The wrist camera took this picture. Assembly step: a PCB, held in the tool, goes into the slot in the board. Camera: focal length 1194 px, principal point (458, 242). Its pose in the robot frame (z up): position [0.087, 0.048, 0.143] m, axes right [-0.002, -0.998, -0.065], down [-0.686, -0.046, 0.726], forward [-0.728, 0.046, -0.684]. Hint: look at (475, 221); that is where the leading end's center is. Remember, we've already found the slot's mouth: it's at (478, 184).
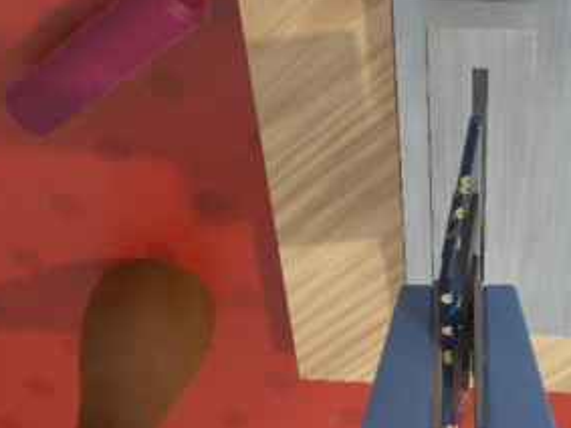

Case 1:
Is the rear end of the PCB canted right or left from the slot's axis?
left

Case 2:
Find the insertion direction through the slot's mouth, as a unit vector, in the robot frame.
[0.00, 0.00, -1.00]

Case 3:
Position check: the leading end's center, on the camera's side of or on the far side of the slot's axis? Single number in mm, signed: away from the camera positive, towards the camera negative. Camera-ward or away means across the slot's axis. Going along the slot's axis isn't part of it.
-0.3

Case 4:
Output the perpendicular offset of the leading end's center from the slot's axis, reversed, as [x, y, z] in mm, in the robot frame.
[-0.3, 0.0, 0.0]
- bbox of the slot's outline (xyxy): [470, 67, 488, 282]
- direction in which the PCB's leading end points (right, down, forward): [0.14, -0.77, 0.62]
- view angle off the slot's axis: 44°
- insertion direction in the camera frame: [0.07, -0.73, 0.68]

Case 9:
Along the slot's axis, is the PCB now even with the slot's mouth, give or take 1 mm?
no
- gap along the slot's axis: 8.7 mm
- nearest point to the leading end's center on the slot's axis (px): (475, 222)
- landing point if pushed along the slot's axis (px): (478, 183)
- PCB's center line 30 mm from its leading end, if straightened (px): (464, 374)
